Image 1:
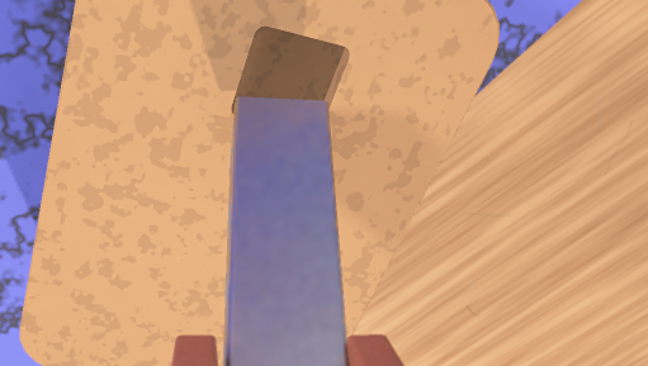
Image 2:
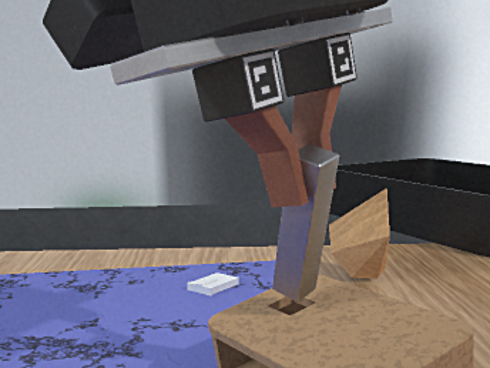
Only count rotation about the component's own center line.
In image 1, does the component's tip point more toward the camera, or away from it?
Away

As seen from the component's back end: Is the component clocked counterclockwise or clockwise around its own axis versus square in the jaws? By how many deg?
0°
